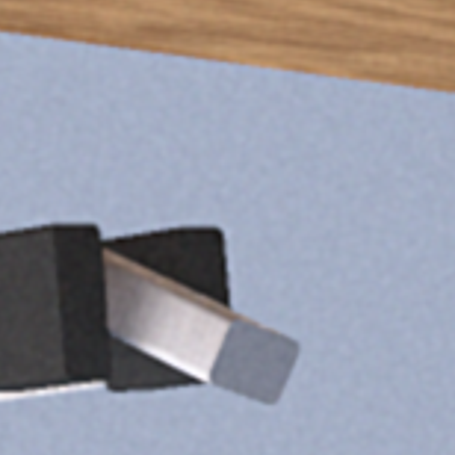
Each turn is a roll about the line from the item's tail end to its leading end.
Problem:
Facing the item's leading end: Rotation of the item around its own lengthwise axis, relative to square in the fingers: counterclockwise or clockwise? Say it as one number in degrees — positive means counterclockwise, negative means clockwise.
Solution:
-13
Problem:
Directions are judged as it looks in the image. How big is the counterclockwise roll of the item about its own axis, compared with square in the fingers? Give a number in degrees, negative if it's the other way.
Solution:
-13
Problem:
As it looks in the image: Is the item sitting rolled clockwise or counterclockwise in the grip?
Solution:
Clockwise
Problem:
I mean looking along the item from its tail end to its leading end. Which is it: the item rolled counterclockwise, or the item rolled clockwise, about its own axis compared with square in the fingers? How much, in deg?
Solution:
Counterclockwise, 13°
